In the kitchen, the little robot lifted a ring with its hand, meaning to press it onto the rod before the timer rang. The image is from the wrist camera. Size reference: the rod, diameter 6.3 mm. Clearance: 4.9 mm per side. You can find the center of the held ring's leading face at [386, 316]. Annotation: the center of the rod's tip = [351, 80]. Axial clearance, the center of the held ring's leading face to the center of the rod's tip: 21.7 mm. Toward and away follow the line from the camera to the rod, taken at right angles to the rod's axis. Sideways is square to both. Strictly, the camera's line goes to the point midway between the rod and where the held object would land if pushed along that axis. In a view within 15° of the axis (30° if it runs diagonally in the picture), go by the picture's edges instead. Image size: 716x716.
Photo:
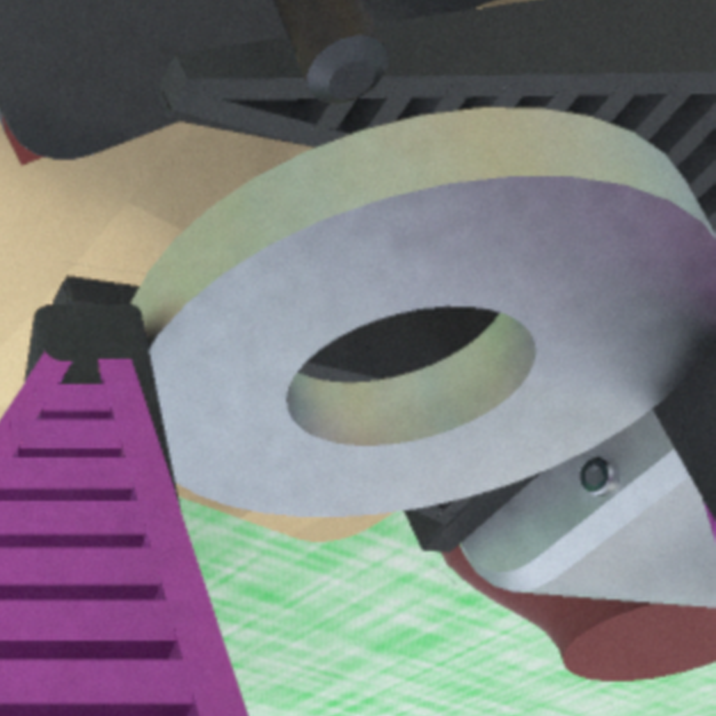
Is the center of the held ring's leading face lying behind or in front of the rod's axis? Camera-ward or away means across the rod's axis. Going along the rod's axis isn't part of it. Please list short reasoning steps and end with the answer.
Leading end at [386, 316], rod at [351, 80]
Gap along the axis ≈ 21.7 mm
Pushed straight on, it lands at [315, 134]
Its miss has a component of 32.9 px away from the viewer
Scale that way ≈ 9.27 px/mm
Offset = 32.9 / 9.27 = 3.5 mm
Final answer: Behind
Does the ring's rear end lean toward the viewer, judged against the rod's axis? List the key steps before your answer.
Leading end at [386, 316]
10 mm back along its center line: [421, 429]
If it were straight, that would be at [428, 422]
The difference has a component of 5.0 px away from the viewer
At about 8.51 px/mm, that's 5.0 / 8.51 = 0.6 mm
Its rear end leans asin(0.6 / 10) = 3° that way, so its leading end points toward the viewer
Final answer: No
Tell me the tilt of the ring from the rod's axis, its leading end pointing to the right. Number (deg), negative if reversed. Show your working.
Leading end at [386, 316]
10 mm back along its center line: [421, 429]
If it were straight, that would be at [428, 422]
The difference has a component of 8.8 px to the left
At about 16.33 px/mm, that's 8.8 / 16.33 = 0.5 mm
Its rear end leans asin(0.5 / 10) = 3° that way, so its leading end points to the right
Final answer: 3
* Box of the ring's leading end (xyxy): [124, 104, 692, 457]
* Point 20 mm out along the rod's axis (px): [425, 245]
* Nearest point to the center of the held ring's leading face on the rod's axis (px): [433, 262]
